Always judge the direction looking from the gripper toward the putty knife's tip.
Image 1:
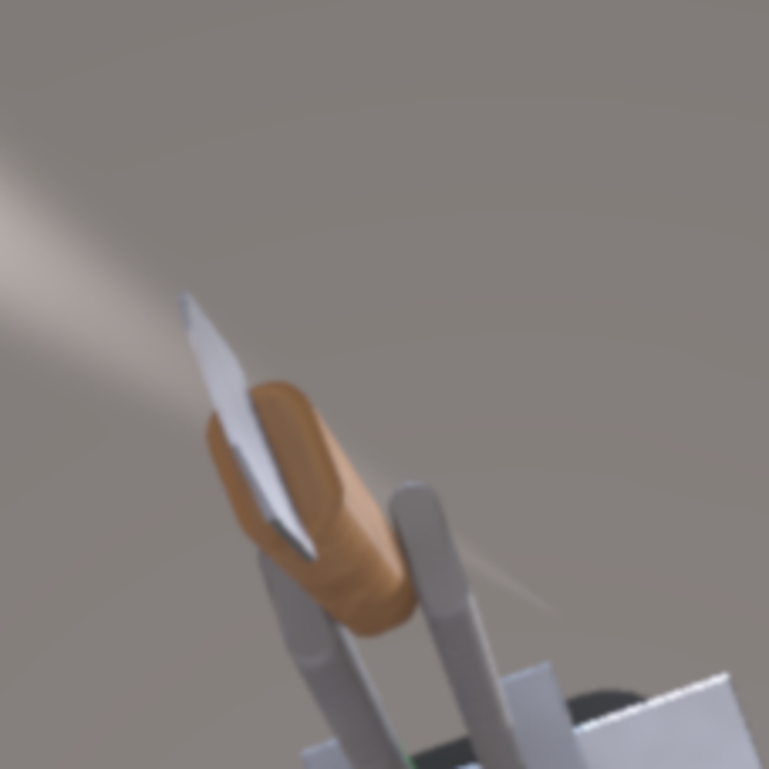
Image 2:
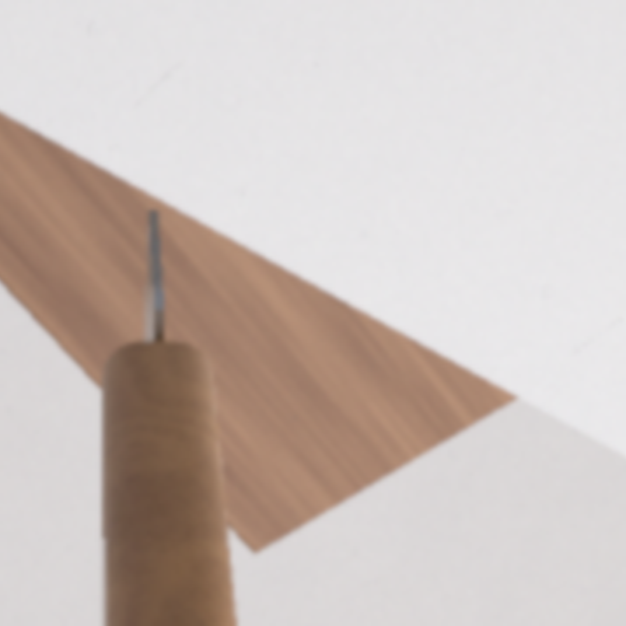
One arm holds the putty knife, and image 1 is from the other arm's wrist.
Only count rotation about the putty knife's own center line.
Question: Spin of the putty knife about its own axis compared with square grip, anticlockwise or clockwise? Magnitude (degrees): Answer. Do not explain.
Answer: 2 degrees clockwise
